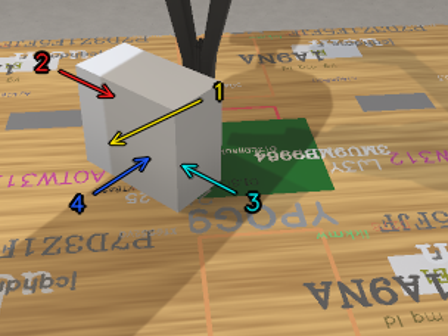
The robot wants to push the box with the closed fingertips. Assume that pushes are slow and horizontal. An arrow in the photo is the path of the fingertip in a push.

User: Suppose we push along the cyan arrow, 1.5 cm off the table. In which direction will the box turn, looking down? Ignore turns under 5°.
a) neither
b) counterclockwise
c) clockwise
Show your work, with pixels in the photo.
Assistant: The push goes from (235, 192) to (182, 165).
In the photo, it goes mostly left.
The center of mass is at (150, 123). Projected to the push's height, it's at (151, 149).
The push's line passes through the center of mass.
Pushing left, through the center of mass, slides it with almost no turn.
Answer: a
